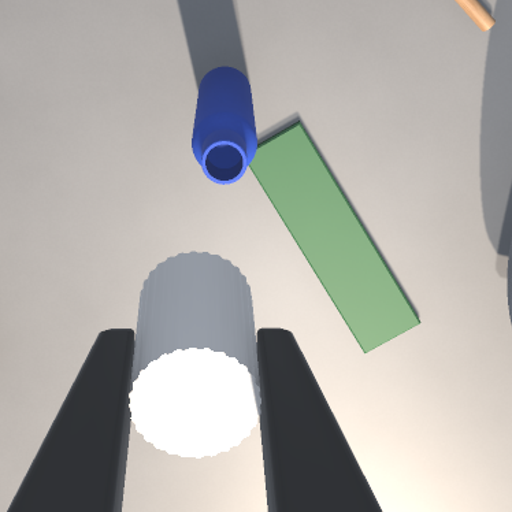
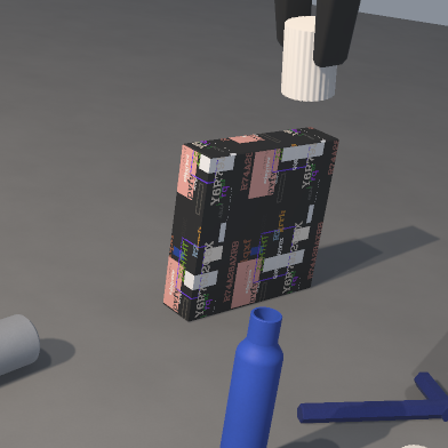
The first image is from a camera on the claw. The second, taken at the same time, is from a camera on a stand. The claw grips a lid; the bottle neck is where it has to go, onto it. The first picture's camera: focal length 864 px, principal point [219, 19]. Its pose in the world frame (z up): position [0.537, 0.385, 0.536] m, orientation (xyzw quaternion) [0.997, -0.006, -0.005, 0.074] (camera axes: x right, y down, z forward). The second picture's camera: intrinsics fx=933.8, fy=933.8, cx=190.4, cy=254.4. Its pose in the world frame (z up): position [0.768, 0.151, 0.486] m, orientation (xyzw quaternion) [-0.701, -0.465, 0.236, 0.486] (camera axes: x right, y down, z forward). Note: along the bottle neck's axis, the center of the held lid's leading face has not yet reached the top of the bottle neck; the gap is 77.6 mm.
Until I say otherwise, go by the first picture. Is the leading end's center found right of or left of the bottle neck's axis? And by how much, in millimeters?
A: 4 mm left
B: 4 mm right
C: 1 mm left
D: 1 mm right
A
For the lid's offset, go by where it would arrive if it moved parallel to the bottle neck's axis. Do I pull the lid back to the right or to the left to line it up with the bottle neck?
right
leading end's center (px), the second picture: [307, 91]
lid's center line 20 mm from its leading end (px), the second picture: [312, 29]
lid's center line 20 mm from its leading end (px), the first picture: [195, 394]
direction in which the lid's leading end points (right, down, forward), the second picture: [0.00, 0.87, 0.50]
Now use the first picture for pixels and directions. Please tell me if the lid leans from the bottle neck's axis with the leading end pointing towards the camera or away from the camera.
towards
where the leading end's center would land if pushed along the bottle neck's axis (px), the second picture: [269, 307]
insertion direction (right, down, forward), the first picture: [0.01, -0.15, 0.99]
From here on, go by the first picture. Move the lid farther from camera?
Yes
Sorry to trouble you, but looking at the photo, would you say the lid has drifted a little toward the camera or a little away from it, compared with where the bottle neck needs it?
toward
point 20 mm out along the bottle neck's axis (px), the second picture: [275, 262]
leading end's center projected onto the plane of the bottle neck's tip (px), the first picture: [207, 148]
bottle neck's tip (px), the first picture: [224, 162]
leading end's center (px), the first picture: [195, 300]
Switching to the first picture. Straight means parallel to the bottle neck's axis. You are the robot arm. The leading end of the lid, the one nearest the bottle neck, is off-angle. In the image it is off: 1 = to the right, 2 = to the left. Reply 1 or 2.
2
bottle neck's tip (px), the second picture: [266, 314]
